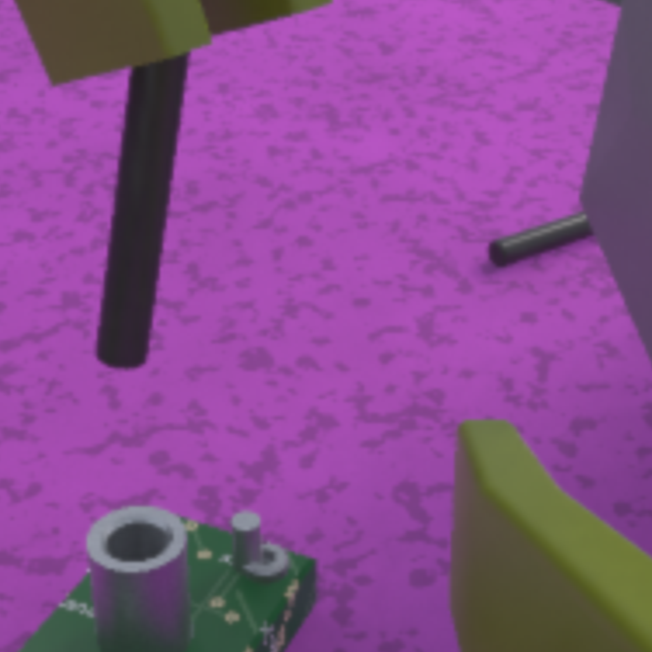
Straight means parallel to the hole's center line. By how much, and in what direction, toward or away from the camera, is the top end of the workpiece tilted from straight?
8.4° away from the camera
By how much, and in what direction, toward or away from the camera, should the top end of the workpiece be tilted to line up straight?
8.4° toward the camera
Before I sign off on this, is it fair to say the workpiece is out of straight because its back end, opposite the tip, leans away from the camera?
Yes
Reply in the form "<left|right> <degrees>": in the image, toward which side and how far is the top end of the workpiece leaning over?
right 11.3
